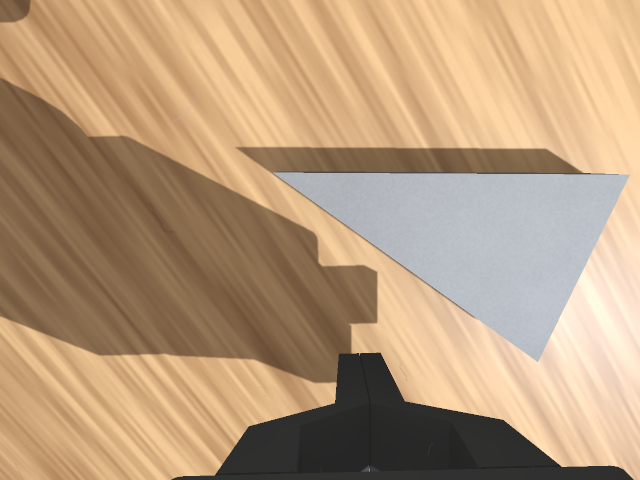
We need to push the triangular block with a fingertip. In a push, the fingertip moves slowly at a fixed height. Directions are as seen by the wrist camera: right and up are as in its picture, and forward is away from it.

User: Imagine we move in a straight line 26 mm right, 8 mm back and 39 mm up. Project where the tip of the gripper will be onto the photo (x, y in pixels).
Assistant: (460, 250)

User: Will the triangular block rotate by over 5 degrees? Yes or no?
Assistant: No

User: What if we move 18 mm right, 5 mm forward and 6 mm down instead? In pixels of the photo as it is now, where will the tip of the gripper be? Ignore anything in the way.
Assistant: (417, 398)

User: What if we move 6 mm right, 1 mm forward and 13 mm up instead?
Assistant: (378, 336)
